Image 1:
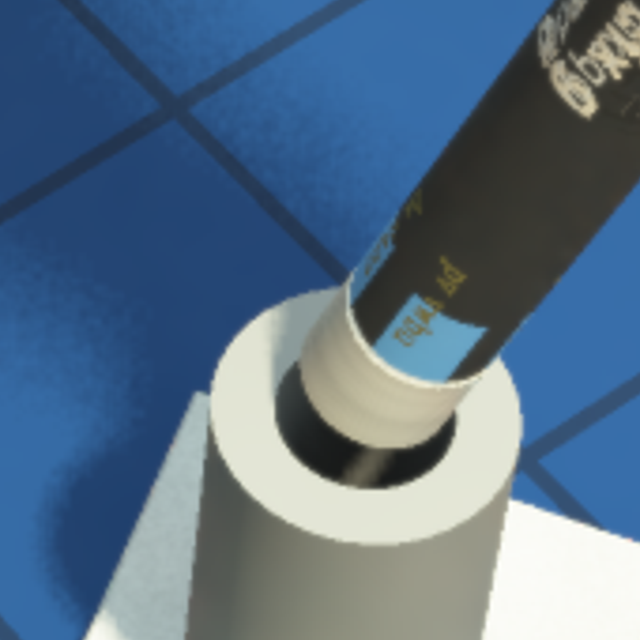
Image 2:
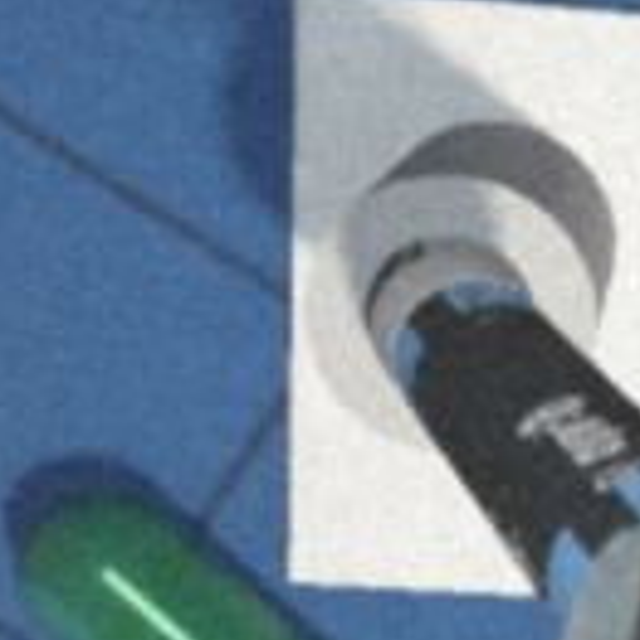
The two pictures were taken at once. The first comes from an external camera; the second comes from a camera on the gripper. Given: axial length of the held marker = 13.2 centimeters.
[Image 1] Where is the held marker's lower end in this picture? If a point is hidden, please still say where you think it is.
(372, 382)
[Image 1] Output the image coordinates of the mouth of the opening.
(365, 413)
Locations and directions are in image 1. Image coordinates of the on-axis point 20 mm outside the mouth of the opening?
(385, 279)
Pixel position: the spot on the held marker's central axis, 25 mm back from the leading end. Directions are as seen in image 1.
(480, 242)
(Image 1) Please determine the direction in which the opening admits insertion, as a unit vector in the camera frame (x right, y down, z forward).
[0.09, 0.62, 0.78]
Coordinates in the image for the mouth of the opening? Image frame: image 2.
(451, 317)
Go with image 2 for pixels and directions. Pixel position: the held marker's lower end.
(447, 326)
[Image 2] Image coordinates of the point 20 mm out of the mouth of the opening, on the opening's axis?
(423, 365)
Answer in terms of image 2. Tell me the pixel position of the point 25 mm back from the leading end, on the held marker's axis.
(502, 390)
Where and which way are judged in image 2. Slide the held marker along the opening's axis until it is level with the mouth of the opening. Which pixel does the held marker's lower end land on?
(453, 316)
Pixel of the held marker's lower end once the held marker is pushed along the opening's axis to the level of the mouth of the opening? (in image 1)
(367, 412)
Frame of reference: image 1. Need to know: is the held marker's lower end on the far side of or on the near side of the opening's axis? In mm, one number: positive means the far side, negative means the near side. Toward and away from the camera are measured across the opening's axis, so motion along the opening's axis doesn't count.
0
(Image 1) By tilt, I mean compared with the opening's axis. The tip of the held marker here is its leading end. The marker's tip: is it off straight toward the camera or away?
Away, by 2.9°.
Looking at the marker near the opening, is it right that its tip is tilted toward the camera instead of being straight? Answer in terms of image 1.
No
